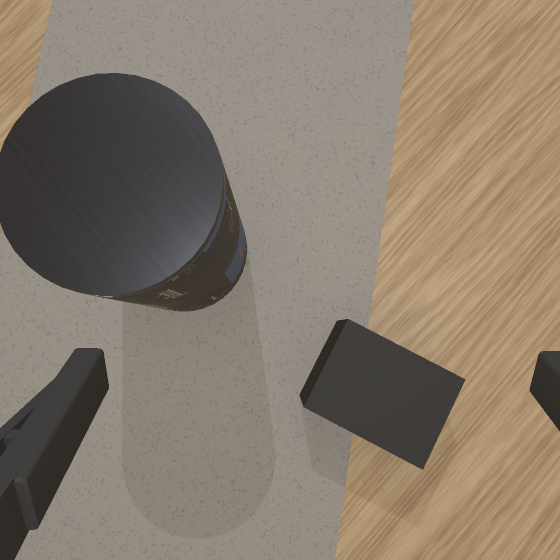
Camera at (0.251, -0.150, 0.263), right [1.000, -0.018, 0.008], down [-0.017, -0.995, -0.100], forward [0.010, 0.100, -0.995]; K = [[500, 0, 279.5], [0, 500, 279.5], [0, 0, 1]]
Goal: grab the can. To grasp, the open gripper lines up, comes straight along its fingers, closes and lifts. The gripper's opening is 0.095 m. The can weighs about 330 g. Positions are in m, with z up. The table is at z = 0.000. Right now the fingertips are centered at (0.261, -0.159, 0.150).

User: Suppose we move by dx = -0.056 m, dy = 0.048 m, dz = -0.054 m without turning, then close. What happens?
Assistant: It's held firmly, and lifts cleanly.

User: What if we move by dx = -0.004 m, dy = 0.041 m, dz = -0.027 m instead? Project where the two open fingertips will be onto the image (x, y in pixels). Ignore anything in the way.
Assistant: (126, 214) and (459, 217)

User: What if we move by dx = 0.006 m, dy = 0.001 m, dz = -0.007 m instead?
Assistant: (142, 360) and (543, 363)
